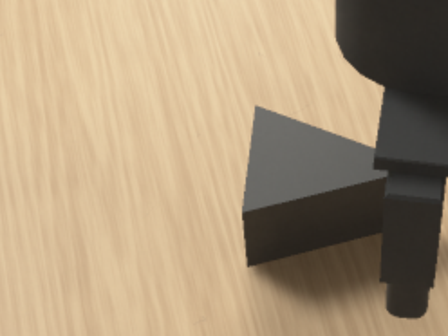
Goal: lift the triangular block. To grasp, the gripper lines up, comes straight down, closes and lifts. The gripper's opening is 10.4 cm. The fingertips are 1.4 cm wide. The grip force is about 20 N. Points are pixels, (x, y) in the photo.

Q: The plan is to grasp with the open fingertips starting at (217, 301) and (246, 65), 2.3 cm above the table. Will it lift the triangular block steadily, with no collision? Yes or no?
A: No
